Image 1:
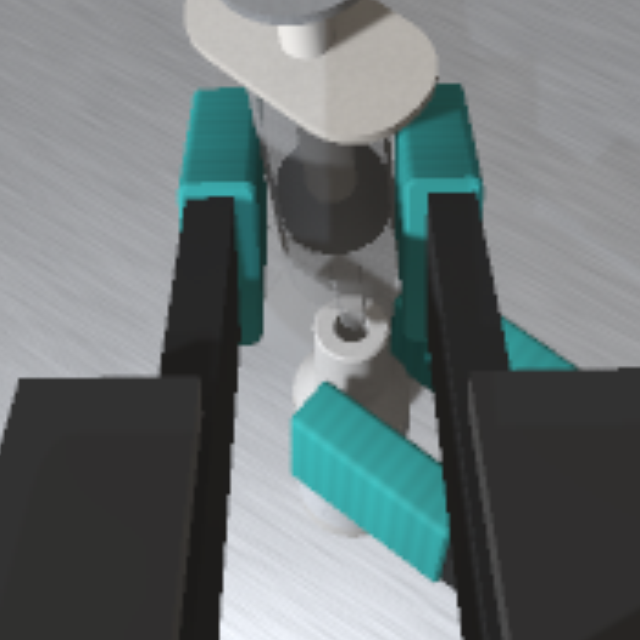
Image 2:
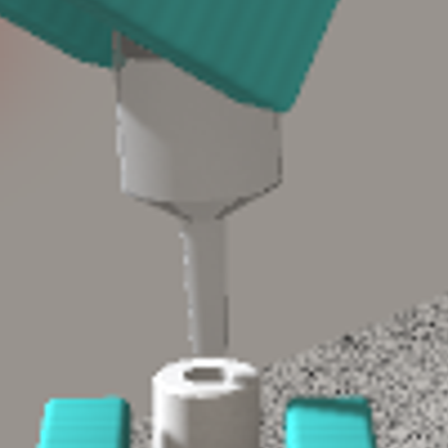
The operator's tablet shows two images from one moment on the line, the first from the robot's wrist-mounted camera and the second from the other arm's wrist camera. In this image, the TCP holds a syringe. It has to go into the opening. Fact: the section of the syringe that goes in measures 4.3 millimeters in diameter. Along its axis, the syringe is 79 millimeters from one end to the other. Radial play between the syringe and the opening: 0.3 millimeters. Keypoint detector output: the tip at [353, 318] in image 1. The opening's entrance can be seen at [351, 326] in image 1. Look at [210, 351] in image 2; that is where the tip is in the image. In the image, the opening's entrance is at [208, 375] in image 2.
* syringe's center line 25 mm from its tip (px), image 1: [338, 223]
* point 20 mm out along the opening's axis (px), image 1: [351, 254]
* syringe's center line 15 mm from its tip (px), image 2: [202, 199]
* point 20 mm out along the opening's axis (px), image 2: [207, 174]
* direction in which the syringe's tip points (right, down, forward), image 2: [0.05, 0.93, 0.35]
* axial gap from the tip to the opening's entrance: 2.5 mm
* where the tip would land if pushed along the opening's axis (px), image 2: [210, 376]
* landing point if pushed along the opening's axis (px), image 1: [353, 326]

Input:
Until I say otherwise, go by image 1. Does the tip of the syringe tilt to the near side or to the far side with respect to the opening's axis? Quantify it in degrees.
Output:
0°

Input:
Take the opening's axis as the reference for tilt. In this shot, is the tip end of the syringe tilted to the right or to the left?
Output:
It's tilted to the right.

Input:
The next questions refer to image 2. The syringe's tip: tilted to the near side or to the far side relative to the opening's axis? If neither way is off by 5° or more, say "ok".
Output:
ok
